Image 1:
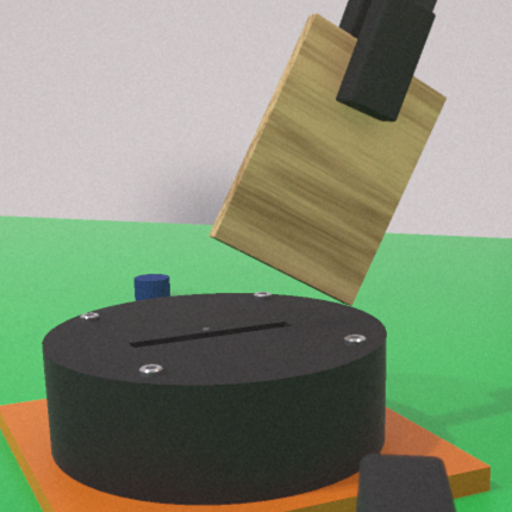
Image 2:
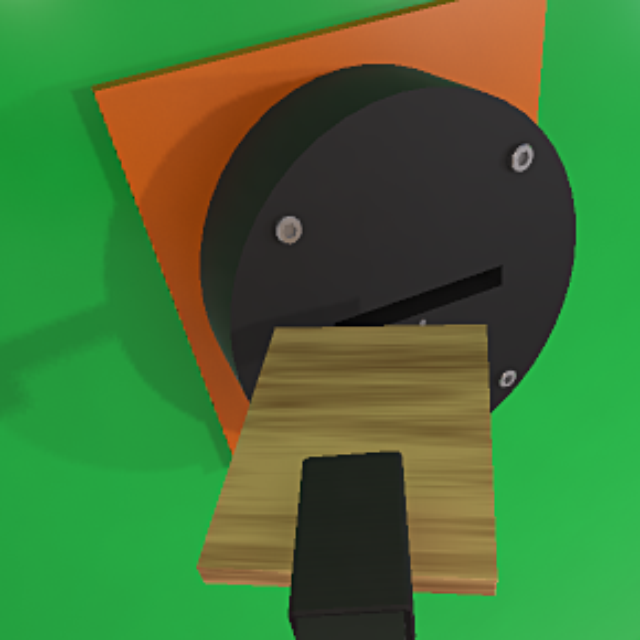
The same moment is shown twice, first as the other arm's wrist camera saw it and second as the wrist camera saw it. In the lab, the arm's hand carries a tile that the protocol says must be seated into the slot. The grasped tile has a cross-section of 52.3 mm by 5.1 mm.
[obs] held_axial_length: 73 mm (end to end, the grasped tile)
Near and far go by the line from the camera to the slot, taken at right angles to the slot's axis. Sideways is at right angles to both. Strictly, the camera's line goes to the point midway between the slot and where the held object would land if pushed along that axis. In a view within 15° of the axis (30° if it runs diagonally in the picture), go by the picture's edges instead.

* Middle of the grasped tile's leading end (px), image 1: [282, 272]
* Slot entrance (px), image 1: [212, 334]
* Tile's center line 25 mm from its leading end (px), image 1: [315, 198]
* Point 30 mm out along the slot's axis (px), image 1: [209, 239]
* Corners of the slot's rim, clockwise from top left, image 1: [128, 343], [284, 321], [293, 325], [133, 347]
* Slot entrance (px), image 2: [421, 303]
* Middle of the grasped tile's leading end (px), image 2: [379, 334]
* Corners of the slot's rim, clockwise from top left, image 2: [333, 323], [502, 265], [501, 285], [337, 343]
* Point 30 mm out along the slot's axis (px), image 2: [476, 352]
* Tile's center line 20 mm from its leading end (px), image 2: [371, 386]
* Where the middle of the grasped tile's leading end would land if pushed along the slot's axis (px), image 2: [349, 303]
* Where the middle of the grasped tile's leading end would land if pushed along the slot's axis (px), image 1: [283, 330]
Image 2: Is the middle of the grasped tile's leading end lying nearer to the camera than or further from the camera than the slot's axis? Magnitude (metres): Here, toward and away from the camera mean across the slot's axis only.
0.018 m nearer
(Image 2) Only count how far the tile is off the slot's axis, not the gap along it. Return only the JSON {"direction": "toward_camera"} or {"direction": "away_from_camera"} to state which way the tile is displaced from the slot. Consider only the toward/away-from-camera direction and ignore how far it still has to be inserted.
{"direction": "toward_camera"}
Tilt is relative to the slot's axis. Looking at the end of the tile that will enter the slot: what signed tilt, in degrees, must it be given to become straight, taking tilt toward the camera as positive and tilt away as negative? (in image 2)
16°
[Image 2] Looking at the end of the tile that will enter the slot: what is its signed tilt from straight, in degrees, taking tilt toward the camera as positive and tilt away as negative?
-16°
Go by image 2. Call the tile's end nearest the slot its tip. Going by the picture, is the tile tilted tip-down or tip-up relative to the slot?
tip-up
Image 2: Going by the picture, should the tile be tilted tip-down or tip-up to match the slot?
tip-down
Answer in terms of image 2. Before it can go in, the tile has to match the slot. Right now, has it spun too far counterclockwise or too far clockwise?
clockwise
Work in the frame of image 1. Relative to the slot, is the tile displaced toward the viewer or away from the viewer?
Away from the viewer
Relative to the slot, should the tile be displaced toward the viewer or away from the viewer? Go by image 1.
Toward the viewer
